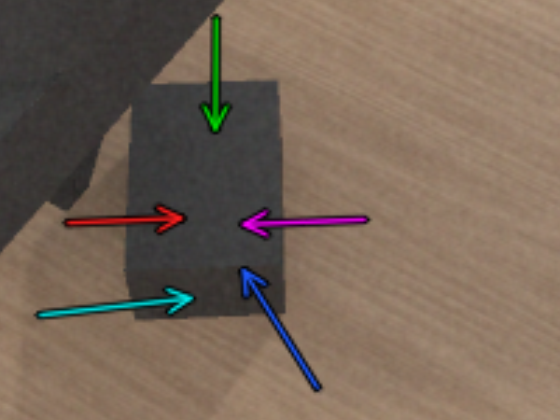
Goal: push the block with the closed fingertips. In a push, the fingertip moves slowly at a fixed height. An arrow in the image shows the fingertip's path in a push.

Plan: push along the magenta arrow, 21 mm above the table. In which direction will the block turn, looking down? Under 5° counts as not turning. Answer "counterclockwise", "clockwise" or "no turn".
clockwise

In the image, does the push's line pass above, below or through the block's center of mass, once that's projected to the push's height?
Below it

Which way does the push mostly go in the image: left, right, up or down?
left

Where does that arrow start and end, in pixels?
From [365, 219] to [244, 224]
